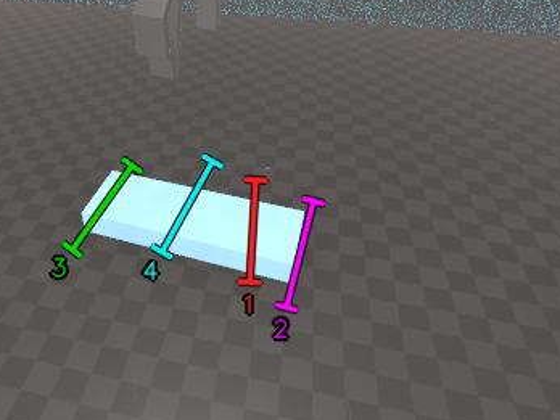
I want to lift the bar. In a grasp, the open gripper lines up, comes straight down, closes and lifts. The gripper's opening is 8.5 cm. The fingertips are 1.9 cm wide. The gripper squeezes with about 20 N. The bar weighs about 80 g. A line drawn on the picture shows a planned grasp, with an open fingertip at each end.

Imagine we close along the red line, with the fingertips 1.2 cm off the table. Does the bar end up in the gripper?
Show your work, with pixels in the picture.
Open fingertips: [249, 282] and [255, 179]
Way in: clear.
The fingers overlap it by 0.4 cm from their tips.
Width at the pads: 4.5 cm
Once gripped, the pads press on it about 5° from head-on.
Weight: about 80 g
Center of mass: [192, 221], 3.8 cm horizontally from the middle of where it's gripped
The pads can hold that.
Answer: Yes.
